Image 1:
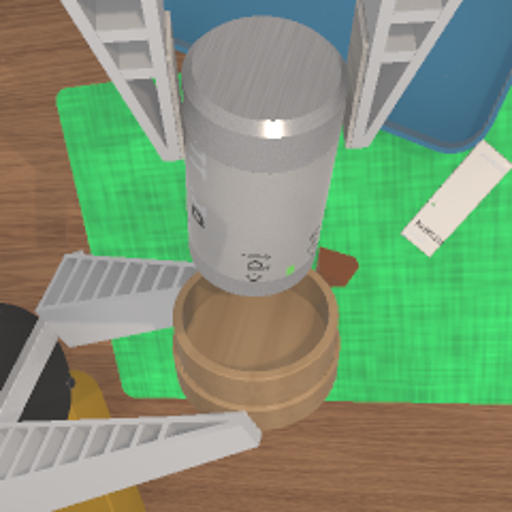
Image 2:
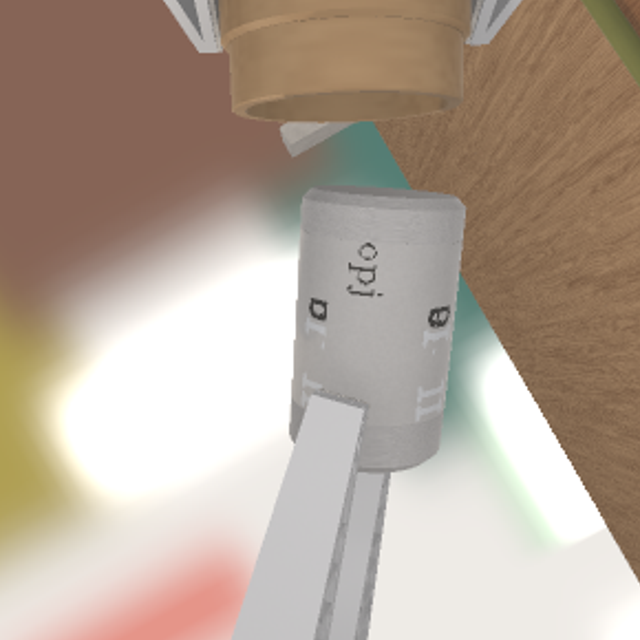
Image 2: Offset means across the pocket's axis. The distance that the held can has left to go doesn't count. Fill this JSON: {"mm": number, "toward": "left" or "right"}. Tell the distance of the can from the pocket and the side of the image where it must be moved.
{"mm": 7, "toward": "left"}

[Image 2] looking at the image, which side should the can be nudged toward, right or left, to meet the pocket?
left

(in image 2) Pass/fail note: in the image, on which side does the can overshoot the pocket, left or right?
Right

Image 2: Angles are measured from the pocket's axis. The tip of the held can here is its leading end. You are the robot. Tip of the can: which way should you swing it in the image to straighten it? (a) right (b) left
b

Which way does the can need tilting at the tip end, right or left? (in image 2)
Left

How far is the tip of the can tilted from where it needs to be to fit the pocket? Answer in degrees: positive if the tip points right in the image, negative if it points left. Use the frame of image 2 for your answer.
+6°

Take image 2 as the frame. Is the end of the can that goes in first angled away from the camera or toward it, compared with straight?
toward

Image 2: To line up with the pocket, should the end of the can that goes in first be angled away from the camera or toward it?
away

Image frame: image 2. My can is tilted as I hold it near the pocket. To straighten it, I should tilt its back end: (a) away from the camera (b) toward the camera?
b

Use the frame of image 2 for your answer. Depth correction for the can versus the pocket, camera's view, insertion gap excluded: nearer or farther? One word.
farther

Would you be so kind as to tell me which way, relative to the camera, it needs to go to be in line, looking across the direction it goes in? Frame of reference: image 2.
Away from the camera

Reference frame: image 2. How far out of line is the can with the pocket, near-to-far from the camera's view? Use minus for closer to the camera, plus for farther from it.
-2 mm
